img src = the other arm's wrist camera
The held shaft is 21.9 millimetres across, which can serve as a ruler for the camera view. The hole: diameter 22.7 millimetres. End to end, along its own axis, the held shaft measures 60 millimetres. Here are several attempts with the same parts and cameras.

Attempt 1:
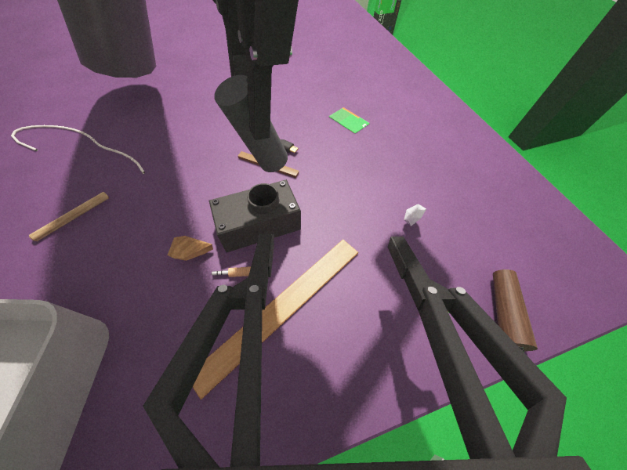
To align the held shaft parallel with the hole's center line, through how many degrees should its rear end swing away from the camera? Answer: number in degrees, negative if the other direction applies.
6

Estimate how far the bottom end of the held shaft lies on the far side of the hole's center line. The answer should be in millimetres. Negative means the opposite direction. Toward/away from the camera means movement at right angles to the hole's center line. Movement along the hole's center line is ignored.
7

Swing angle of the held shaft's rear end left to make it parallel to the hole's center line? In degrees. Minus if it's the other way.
-17

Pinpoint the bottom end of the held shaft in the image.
(273, 159)

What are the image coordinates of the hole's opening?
(262, 194)

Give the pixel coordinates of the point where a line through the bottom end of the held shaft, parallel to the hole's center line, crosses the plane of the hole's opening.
(276, 186)

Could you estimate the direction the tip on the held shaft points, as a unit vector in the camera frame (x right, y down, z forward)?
[0.25, 0.36, 0.90]

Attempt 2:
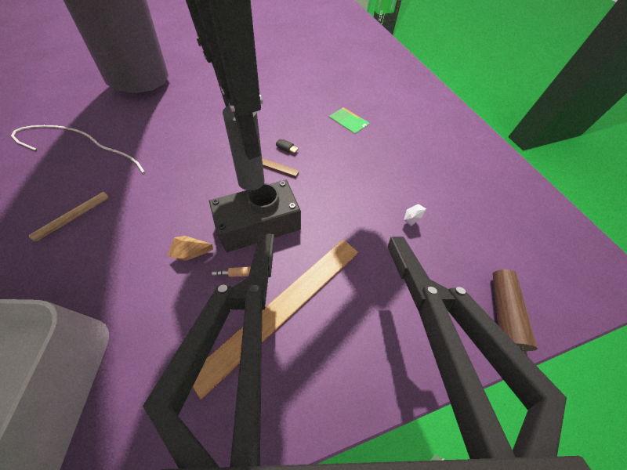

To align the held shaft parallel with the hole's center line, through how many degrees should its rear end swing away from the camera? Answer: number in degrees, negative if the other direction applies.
-4

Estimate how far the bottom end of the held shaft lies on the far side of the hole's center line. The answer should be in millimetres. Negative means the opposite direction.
16

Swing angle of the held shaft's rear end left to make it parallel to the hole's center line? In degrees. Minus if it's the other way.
3

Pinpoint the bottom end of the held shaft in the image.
(251, 181)

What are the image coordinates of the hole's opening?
(262, 194)

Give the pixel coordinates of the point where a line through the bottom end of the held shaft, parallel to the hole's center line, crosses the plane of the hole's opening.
(251, 182)

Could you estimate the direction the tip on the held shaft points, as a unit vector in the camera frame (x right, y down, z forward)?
[-0.04, 0.59, 0.81]

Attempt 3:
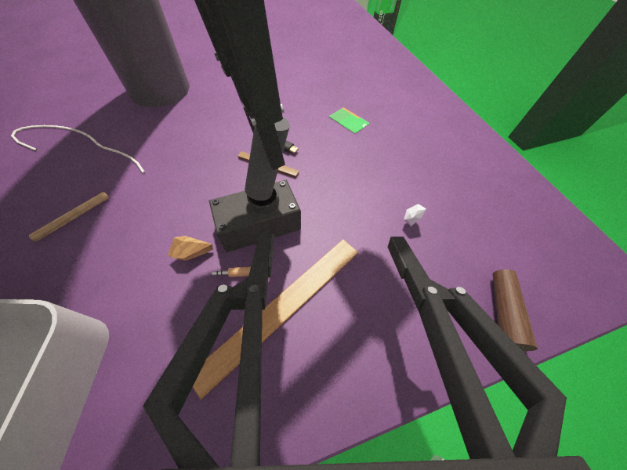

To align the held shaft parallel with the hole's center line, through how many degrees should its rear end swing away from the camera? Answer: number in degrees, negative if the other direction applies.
-5

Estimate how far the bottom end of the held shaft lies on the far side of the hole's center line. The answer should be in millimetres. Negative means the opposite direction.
2

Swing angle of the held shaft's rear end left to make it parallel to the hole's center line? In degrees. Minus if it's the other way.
18

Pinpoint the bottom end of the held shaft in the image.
(258, 190)

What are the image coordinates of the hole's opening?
(262, 194)

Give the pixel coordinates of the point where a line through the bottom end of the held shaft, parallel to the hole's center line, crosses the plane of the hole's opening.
(259, 193)

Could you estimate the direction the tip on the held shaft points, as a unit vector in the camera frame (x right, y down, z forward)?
[-0.29, 0.61, 0.73]

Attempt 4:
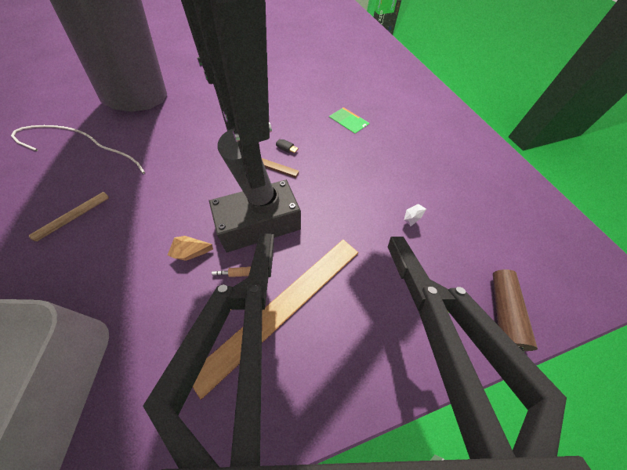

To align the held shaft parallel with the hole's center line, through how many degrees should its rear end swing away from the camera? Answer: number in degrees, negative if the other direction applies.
11

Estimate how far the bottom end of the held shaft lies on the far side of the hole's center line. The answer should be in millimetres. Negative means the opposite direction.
-2

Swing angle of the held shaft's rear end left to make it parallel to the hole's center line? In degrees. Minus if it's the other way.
-7

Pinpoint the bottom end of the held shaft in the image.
(260, 193)

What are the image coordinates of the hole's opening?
(262, 194)

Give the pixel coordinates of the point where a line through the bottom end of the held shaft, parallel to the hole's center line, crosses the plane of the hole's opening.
(260, 196)

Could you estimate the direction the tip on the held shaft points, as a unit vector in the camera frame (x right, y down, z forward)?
[0.06, 0.32, 0.94]
